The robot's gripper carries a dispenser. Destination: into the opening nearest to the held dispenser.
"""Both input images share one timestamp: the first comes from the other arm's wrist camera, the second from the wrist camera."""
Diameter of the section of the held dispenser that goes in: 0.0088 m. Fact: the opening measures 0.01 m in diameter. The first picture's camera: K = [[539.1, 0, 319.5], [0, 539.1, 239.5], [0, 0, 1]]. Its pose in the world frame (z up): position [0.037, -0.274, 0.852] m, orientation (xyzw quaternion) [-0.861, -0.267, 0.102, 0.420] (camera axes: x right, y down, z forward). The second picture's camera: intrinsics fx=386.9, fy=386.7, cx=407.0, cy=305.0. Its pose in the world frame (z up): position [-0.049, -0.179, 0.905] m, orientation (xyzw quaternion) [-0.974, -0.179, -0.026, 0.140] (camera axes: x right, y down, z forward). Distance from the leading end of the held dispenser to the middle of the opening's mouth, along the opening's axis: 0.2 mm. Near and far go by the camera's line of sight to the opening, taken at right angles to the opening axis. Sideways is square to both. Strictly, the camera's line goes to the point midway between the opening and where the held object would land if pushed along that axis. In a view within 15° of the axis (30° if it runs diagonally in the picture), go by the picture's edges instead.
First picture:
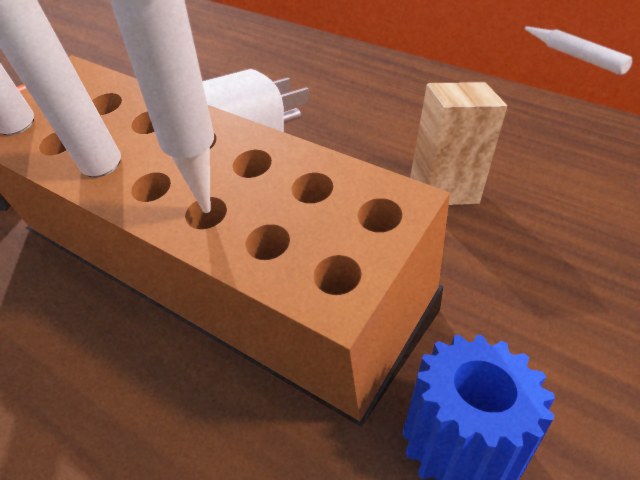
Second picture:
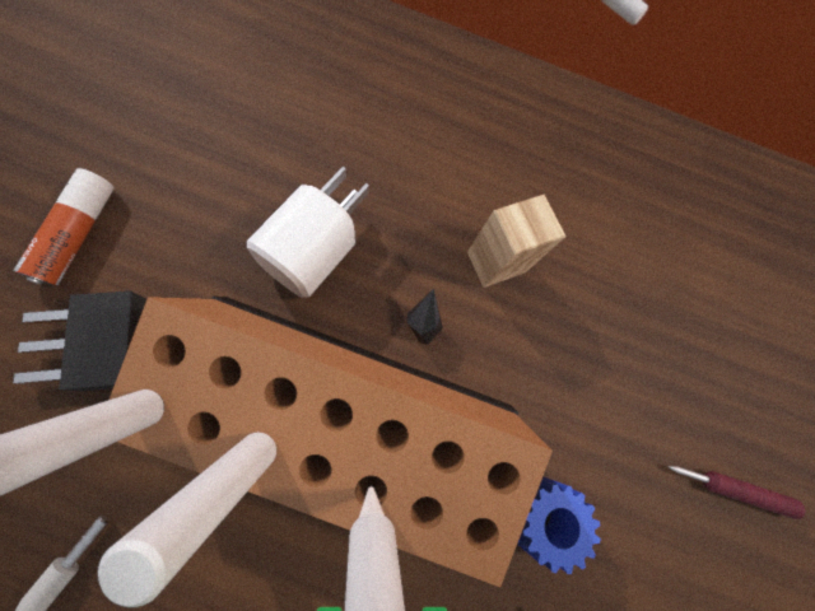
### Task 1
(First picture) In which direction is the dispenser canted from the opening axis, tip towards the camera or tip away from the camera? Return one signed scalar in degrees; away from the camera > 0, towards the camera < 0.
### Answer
4

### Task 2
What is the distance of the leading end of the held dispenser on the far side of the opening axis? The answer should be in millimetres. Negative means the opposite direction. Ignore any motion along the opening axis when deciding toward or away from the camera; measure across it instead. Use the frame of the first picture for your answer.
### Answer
0.5
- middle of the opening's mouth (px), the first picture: [206, 212]
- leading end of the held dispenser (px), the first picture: [206, 210]
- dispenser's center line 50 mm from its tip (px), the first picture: [152, 15]
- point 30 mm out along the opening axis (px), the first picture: [163, 112]
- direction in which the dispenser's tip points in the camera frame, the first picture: [0.00, 0.58, 0.81]
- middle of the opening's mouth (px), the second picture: [371, 491]
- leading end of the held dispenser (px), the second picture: [371, 490]
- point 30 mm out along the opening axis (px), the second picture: [358, 554]
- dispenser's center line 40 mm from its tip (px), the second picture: [373, 585]
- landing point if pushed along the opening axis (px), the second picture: [371, 489]
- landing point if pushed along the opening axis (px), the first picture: [206, 210]
